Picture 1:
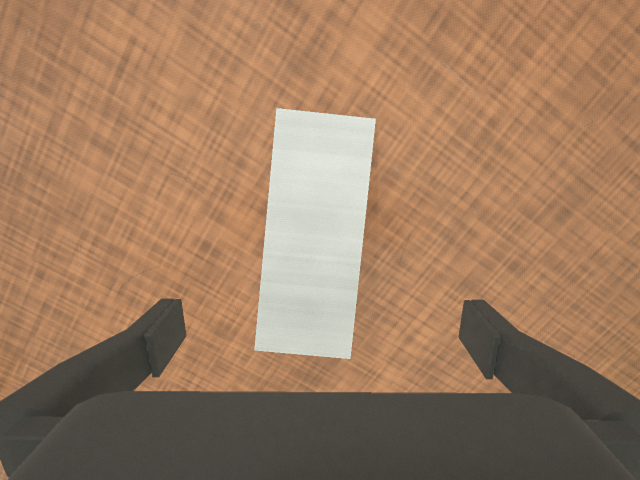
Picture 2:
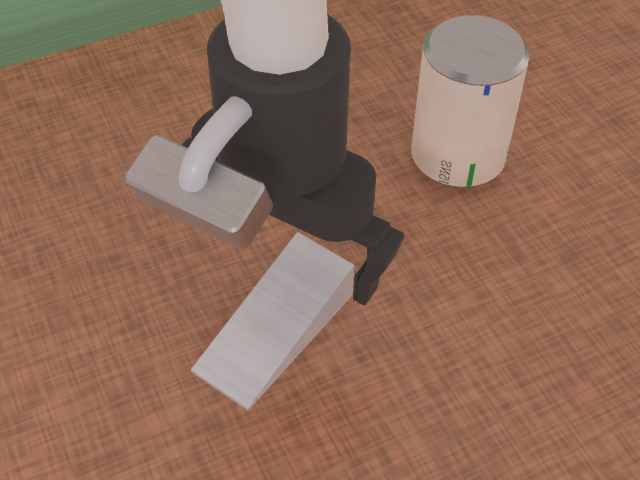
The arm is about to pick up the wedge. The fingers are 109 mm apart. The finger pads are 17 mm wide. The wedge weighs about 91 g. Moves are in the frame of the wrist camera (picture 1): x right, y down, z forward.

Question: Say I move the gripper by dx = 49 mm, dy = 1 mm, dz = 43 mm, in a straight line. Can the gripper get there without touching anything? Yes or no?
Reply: No
